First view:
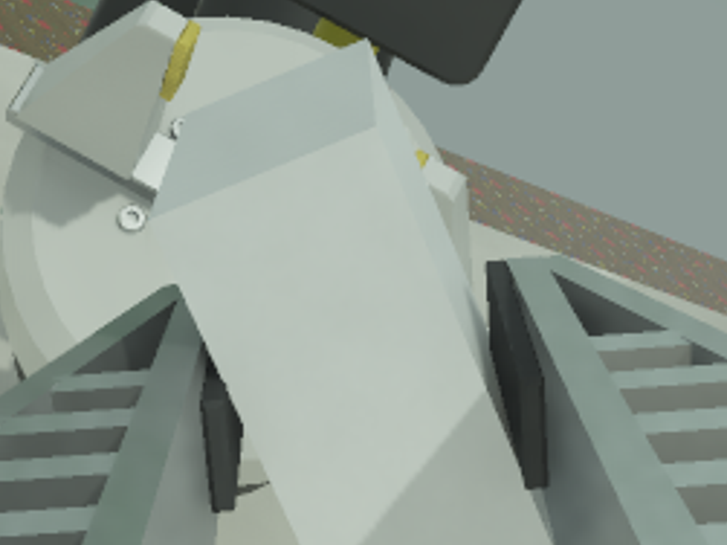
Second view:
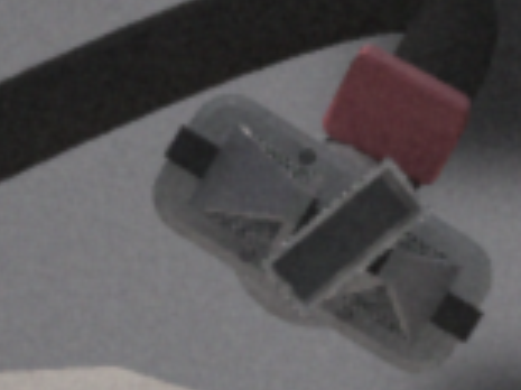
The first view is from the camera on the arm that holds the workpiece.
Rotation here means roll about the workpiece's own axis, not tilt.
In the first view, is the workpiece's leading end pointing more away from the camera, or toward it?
away
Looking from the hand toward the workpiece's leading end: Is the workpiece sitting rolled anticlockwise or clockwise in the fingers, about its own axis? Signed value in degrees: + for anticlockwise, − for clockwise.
18
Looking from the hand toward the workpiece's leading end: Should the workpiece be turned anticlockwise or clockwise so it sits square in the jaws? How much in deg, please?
clockwise, 18°
